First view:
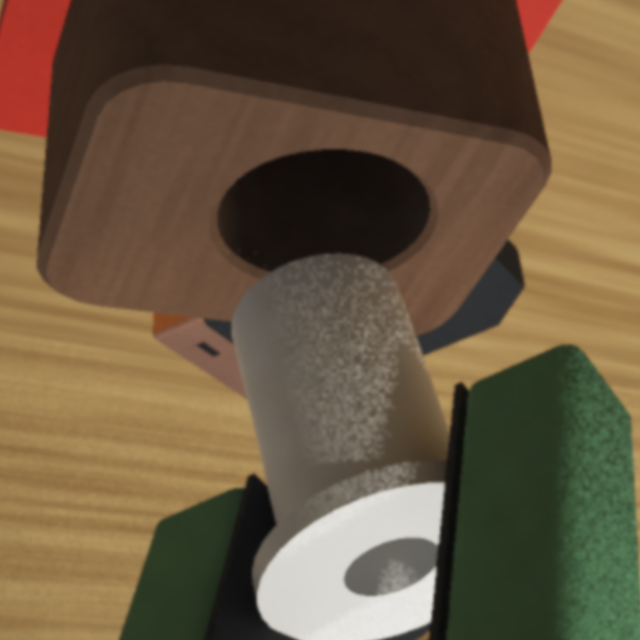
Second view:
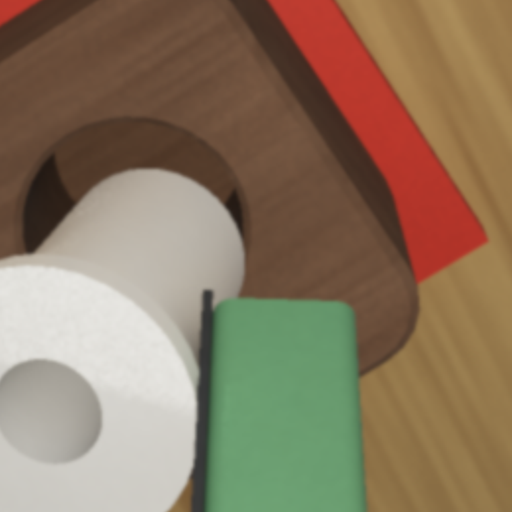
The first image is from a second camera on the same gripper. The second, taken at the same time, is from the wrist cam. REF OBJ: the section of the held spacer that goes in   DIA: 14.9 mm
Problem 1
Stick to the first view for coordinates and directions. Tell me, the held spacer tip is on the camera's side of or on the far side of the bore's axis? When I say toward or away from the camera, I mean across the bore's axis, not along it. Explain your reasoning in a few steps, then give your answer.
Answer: The first view: tip at (317, 314), bore at (325, 222)
The second view: tip at (154, 256), bore at (132, 230)
Let g be the gap along the axis, d the offset away from the first view's camera, and s the offset to the right in the first view
s ≈ -1.4 mm
In the first view it looks 8.0 mm out along the axis: 0.79 g + 0.61 d = 8.0
In the second view it looks 1.7 mm out along the axis: 0.36 g - 0.85 d - 0.38 s = 1.7
Solving: g = 8.4 mm, d = 2.2 mm
Final answer: Far side

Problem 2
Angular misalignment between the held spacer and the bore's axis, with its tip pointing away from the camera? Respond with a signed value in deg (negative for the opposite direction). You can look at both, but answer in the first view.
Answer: 8

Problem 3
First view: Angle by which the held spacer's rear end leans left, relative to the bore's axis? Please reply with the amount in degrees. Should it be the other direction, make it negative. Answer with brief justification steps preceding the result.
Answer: Tip at (317, 314)
20 mm back along its center line: (372, 500)
If it were straight, that would be at (332, 526)
The difference has a component of 41.5 px right
At about 12.97 px/mm, that's 41.5 / 12.97 = 3.2 mm
Its rear end leans asin(3.2 / 20) = 9° that way, so its tip points left
Final answer: -9
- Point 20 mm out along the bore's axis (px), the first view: (341, 416)
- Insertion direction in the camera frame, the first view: [-0.17, -0.77, 0.61]
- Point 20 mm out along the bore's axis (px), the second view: (112, 329)
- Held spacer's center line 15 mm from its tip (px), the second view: (98, 337)
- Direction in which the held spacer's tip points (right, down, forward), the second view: [0.20, -0.23, 0.95]
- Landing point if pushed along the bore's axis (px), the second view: (160, 219)
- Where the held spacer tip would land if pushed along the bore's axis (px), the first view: (311, 238)

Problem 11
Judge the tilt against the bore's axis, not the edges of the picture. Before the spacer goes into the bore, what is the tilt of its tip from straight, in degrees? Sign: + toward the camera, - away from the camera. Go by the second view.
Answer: +3°

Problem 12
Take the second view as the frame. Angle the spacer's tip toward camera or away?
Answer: away
